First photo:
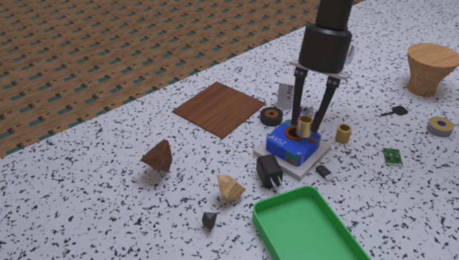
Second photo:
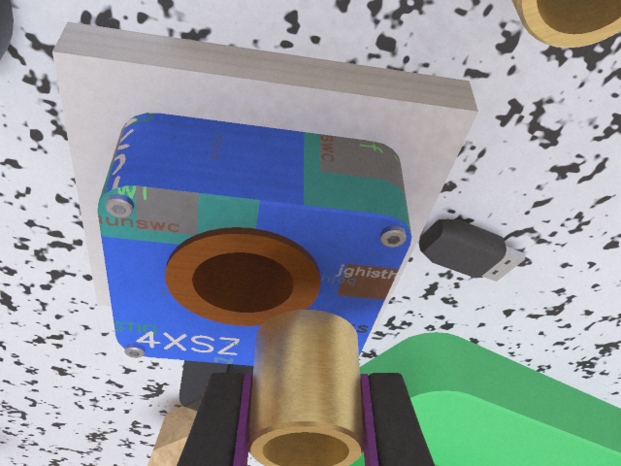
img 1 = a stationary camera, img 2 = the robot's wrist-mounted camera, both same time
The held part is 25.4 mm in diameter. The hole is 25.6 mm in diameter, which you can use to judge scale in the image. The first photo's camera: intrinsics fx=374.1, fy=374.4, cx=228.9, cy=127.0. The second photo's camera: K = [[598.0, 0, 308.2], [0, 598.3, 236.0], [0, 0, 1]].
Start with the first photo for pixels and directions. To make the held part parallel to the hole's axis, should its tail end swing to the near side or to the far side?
near side

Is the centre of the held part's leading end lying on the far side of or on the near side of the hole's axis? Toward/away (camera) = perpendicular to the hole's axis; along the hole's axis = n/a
near side

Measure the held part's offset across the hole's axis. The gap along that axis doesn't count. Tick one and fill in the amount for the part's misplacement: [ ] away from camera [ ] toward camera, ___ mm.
Toward camera, 12.2 mm
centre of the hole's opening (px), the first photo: (295, 132)
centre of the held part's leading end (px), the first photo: (303, 133)
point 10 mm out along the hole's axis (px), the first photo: (296, 128)
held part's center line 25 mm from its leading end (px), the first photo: (305, 121)
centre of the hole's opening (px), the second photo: (243, 284)
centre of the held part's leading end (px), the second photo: (306, 340)
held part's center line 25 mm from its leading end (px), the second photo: (305, 435)
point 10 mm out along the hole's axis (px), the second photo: (240, 318)
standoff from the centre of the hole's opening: 11.6 mm
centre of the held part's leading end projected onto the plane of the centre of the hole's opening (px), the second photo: (307, 301)
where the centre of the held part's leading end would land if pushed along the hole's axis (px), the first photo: (302, 138)

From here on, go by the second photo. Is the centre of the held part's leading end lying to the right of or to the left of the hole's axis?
right

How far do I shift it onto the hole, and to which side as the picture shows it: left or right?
16.5 mm to the left
